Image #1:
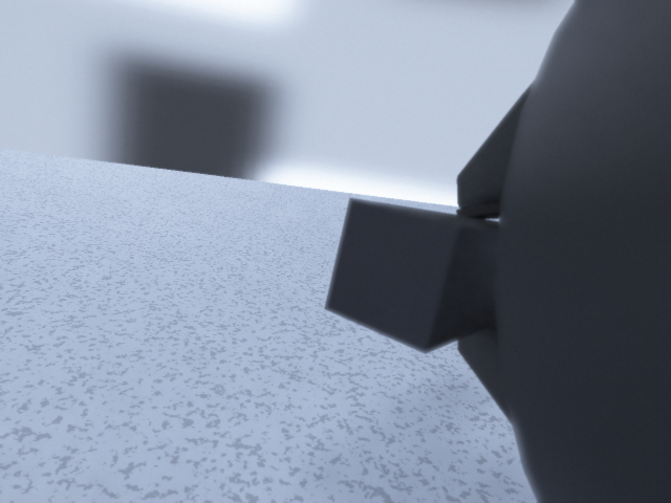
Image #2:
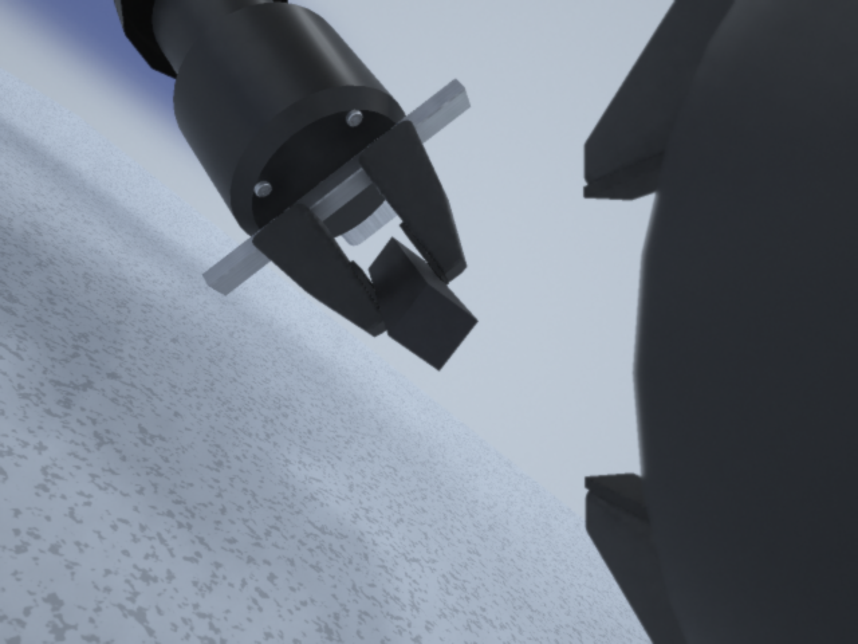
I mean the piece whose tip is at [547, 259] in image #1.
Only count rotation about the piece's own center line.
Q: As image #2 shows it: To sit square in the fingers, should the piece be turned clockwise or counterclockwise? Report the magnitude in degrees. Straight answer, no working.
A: 16 degrees clockwise

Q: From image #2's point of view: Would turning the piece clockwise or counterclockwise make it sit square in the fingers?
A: Clockwise

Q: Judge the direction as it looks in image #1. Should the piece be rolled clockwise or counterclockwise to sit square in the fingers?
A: Counterclockwise
